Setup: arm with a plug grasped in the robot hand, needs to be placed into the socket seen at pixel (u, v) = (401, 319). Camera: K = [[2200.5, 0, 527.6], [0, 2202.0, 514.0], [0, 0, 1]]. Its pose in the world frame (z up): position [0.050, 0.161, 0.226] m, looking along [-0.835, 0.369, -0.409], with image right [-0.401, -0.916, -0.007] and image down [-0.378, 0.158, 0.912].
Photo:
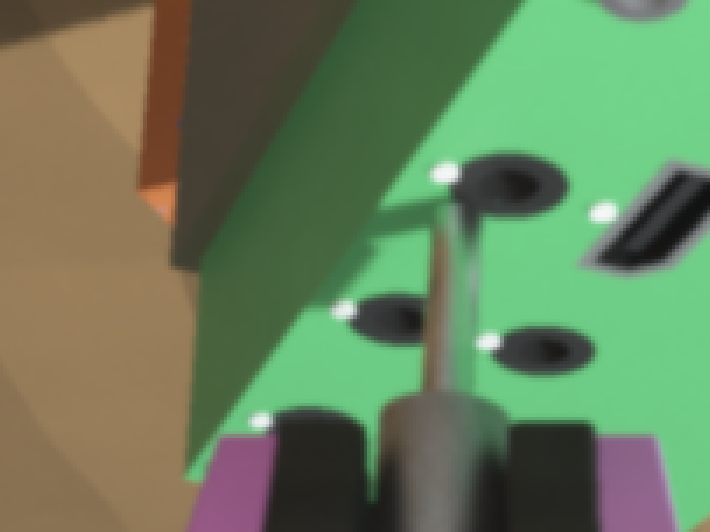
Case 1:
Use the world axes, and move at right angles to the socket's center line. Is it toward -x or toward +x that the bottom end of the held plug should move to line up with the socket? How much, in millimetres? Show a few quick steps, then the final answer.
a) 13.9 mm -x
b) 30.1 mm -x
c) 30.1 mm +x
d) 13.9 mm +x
Move to the right ≈ -4.3 mm, along [-0.45, -0.89, 0.00]
Move further from the camera ≈ 17.8 mm, along [-0.89, 0.45, 0.00]
x: -4.3 × -0.45 + 17.8 × -0.89 = -13.9 mm
Answer: a
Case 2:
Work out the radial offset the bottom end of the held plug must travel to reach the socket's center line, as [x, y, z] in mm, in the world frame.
[-13.9, 11.9, 0.0]
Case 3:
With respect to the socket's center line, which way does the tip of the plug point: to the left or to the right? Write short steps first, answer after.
Tip at (458, 209)
20 mm back along its center line: (443, 445)
If it were straight, that would be at (453, 446)
The difference has a component of 9.5 px to the left
At about 13.82 px/mm, that's 9.5 / 13.82 = 0.7 mm
Its rear end leans asin(0.7 / 20) = 2° that way, so its tip points to the right
Answer: right
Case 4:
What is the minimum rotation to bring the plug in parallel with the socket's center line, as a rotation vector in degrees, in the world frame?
[2, -1, 0]
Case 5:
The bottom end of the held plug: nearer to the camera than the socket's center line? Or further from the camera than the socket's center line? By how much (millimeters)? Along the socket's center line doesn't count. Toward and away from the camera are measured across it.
nearer, 17.8 mm
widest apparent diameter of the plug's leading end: 37 px
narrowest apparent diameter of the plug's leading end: 20 px
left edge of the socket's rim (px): (373, 318)
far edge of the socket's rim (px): (401, 333)
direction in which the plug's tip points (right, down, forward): [0.04, -0.91, 0.41]
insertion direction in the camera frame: [0.01, -0.91, 0.41]
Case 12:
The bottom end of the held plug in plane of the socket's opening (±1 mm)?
yes
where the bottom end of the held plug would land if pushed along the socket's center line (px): (458, 207)
